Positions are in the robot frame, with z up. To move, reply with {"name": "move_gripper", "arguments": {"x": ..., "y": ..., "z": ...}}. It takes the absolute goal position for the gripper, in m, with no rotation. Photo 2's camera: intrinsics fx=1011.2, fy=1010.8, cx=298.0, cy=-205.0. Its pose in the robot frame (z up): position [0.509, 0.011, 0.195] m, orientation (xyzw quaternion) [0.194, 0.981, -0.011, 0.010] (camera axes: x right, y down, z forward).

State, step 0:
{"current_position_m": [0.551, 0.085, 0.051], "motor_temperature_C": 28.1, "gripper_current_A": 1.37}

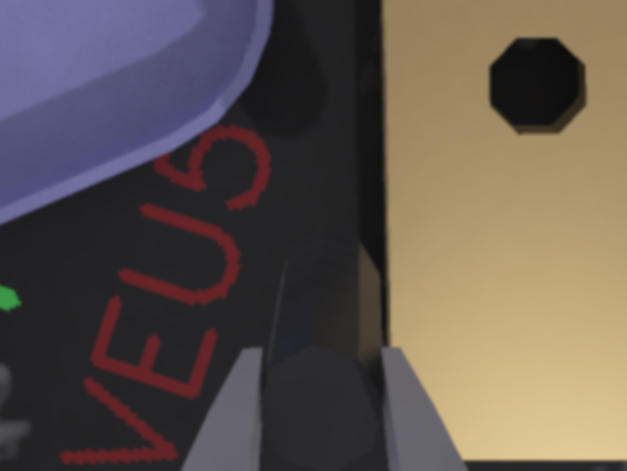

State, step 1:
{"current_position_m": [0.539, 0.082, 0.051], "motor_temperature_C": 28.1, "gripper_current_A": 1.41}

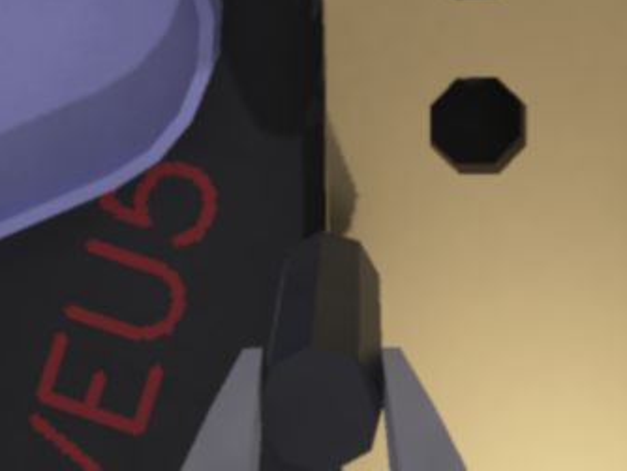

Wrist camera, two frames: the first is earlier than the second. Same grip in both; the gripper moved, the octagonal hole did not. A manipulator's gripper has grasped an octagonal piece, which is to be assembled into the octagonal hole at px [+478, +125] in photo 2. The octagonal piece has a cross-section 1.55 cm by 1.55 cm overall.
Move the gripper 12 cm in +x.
{"name": "move_gripper", "arguments": {"x": 0.659, "y": 0.082, "z": 0.051}}

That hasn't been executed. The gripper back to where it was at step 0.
{"name": "move_gripper", "arguments": {"x": 0.551, "y": 0.085, "z": 0.051}}

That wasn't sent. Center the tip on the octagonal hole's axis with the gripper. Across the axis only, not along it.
{"name": "move_gripper", "arguments": {"x": 0.506, "y": 0.071, "z": 0.051}}
